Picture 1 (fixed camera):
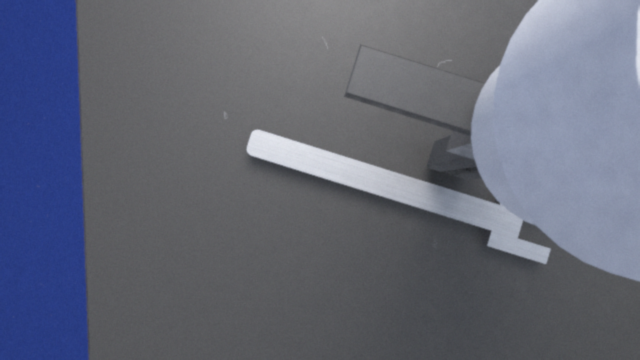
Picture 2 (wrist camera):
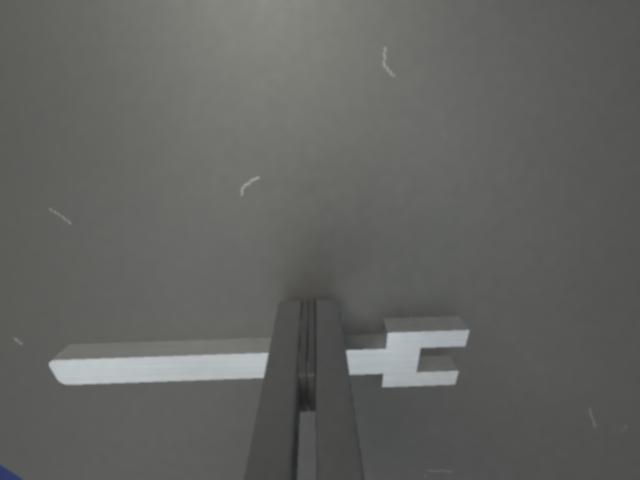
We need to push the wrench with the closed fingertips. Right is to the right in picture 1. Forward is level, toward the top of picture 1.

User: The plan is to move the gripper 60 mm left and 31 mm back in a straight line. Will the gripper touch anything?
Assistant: Yes.
